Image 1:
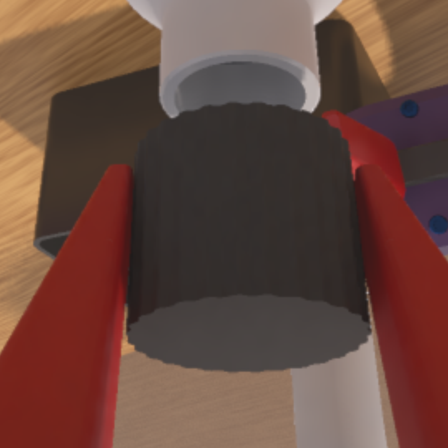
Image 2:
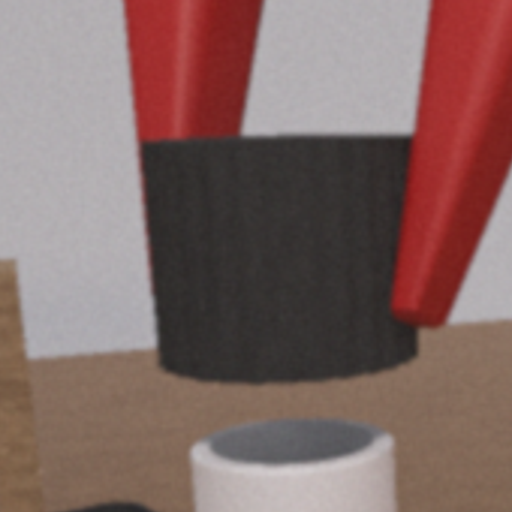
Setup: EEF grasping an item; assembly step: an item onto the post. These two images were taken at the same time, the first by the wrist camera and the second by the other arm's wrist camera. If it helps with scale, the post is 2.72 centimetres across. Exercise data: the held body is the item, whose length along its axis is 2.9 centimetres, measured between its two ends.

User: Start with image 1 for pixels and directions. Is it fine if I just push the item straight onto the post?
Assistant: Yes. It's lined up and straight, so push it straight on.
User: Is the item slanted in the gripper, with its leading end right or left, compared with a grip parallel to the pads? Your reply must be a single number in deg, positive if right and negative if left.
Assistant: 0
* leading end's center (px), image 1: (242, 159)
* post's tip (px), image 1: (239, 99)
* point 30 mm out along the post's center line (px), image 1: (245, 269)
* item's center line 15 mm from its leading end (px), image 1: (245, 247)
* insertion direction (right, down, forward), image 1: [0.00, -0.81, 0.59]
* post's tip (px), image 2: (292, 441)
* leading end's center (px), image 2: (290, 356)
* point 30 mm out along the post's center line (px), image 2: (280, 218)
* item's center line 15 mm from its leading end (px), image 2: (283, 243)
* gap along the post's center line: 11.7 mm
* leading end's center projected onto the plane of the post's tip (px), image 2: (295, 440)
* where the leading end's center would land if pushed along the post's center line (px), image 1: (240, 97)
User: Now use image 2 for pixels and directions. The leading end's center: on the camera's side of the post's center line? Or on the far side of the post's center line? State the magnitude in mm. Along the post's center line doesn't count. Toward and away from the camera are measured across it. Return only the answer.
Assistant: 0.4 mm to the far side
